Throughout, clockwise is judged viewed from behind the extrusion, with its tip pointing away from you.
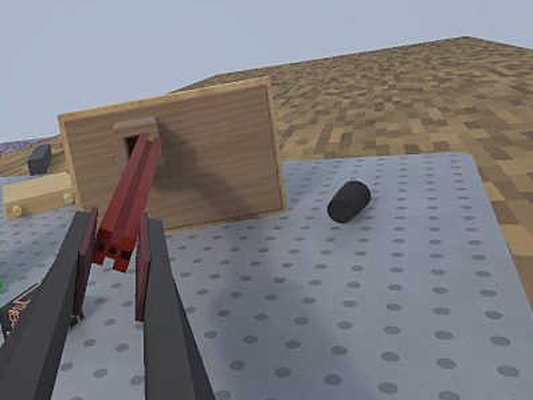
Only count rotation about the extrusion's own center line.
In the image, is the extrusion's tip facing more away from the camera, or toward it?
away

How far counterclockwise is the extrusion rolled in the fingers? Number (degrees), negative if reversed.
-10

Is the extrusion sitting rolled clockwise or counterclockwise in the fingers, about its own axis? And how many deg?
clockwise, 10°
